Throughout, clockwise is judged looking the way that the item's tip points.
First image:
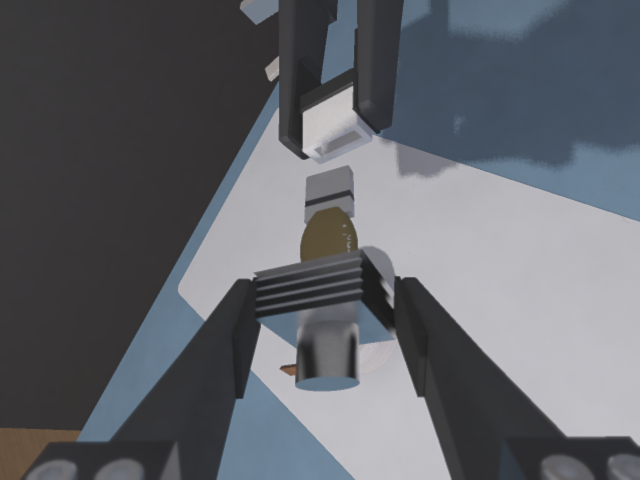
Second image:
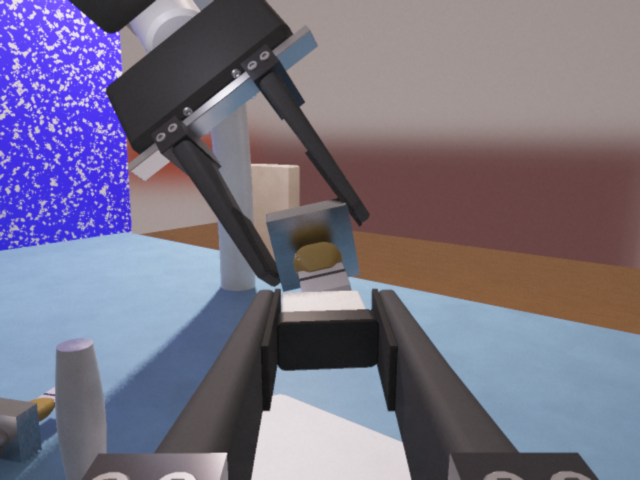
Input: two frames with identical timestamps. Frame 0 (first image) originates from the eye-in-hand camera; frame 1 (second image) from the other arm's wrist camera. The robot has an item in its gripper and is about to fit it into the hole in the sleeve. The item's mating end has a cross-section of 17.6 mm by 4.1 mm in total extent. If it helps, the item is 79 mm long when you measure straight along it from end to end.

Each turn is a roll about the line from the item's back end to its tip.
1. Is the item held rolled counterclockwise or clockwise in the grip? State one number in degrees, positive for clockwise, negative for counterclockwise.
-24.8
